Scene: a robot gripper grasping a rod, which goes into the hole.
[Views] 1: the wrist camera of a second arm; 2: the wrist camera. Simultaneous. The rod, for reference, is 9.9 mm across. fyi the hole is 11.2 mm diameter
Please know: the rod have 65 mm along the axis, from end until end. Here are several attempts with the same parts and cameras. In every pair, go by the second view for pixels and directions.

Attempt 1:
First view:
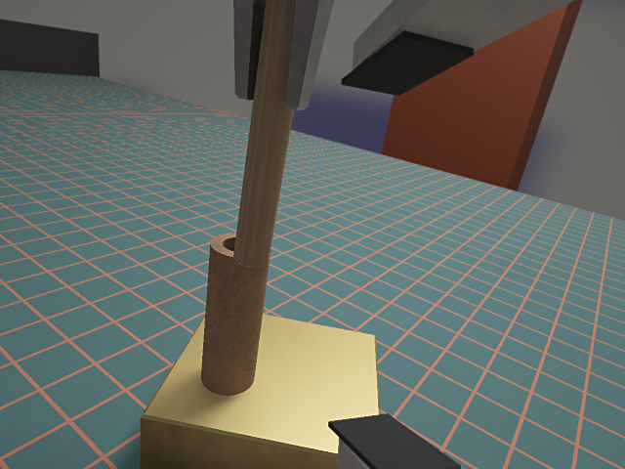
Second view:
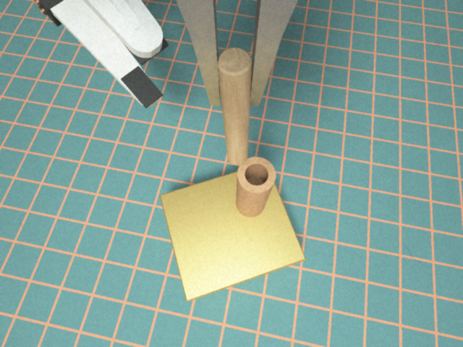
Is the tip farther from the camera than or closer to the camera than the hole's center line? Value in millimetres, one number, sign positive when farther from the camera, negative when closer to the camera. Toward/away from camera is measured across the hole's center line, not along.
7.7
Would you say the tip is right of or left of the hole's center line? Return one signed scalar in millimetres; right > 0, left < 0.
-10.1
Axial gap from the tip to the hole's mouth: 1.1 mm

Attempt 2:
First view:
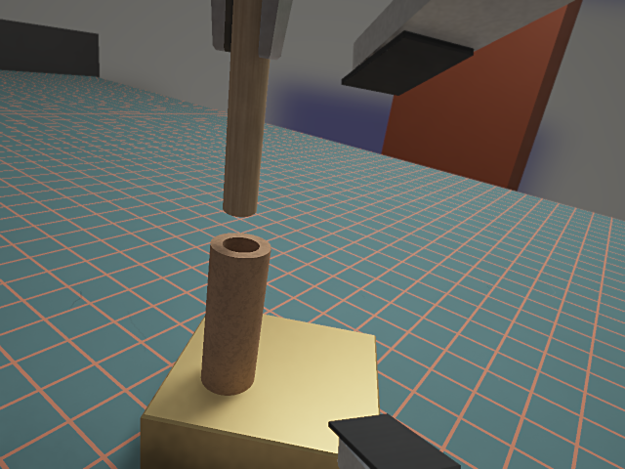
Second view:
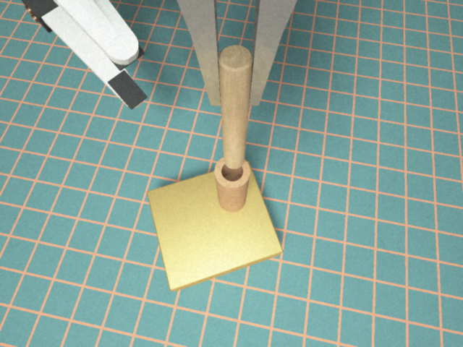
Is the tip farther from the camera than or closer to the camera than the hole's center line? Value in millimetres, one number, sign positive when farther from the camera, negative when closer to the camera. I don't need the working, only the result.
1.3
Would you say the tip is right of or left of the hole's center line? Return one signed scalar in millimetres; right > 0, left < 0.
0.8
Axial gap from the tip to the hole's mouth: 10.9 mm

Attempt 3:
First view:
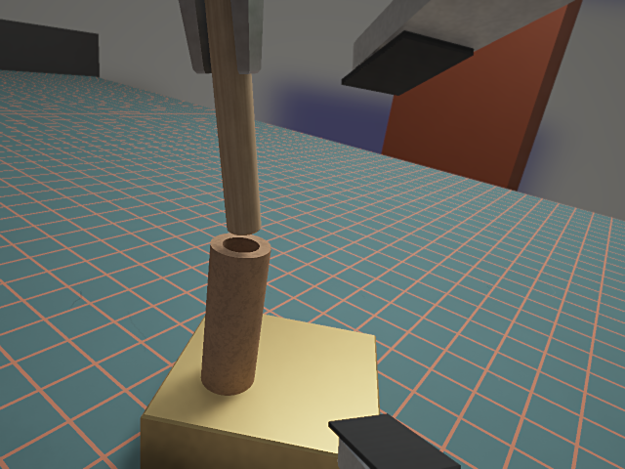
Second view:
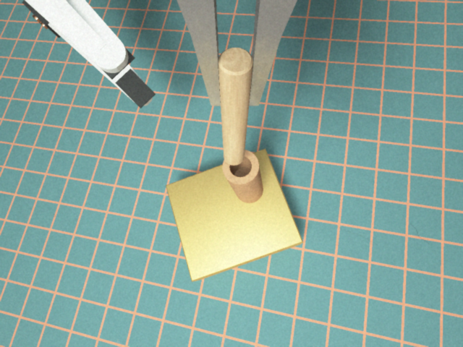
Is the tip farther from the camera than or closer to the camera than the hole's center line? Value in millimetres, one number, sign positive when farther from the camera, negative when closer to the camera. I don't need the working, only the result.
3.7
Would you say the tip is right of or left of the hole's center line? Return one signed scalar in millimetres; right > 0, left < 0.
-1.2
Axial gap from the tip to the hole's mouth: 6.6 mm

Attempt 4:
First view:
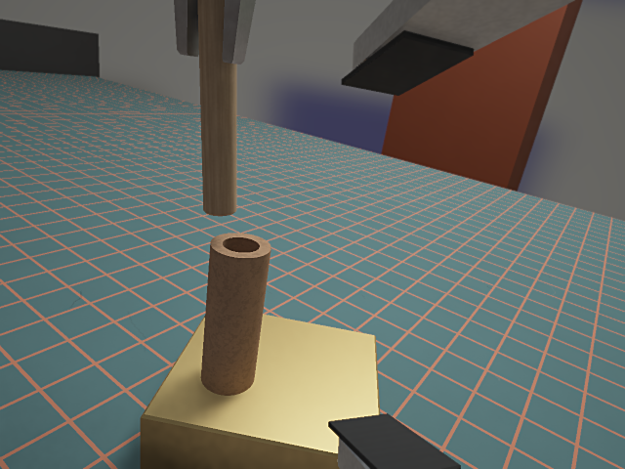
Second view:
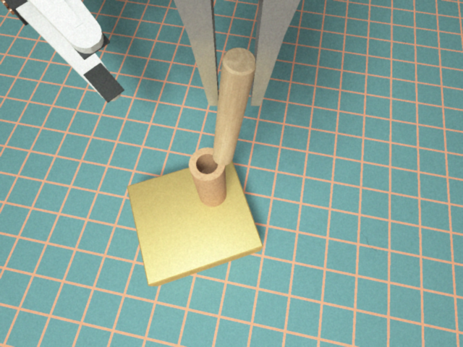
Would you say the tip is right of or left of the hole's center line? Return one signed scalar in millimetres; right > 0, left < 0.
8.2
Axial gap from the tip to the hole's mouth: 8.4 mm

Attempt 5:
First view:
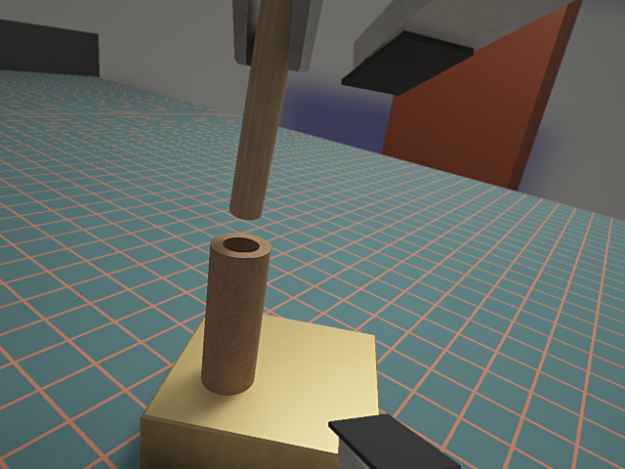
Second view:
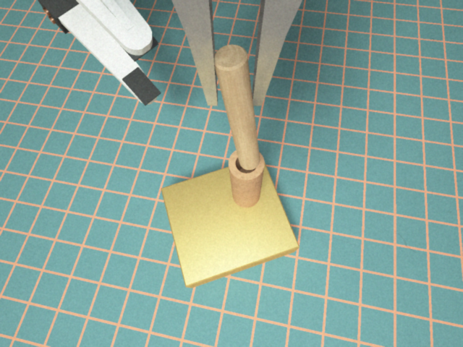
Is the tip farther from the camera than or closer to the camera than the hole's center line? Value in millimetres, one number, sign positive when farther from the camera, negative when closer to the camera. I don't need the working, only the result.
-3.0
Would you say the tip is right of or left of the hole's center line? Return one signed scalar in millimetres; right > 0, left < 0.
1.6
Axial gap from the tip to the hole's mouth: 8.9 mm

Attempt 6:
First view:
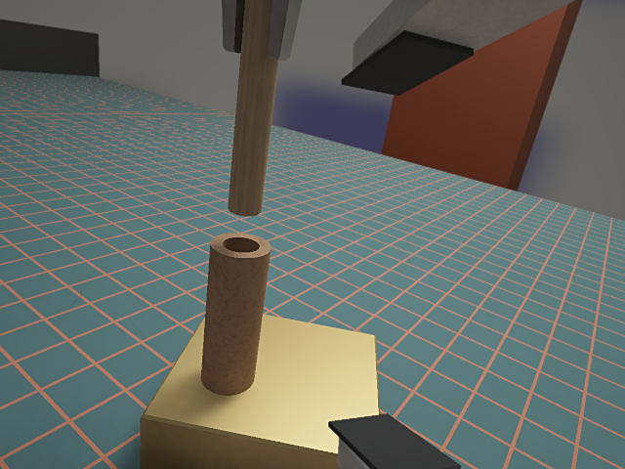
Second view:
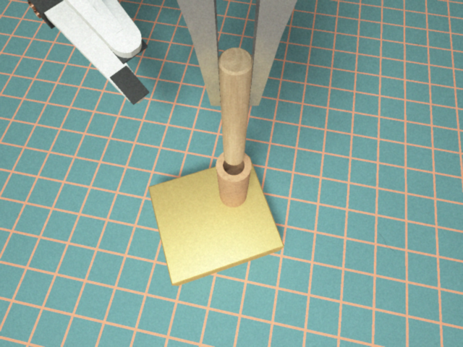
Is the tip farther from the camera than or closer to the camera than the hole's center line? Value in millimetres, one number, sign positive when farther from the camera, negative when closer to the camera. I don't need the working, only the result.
0.0
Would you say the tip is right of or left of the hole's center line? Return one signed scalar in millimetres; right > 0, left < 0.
0.0
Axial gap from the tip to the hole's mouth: 10.9 mm
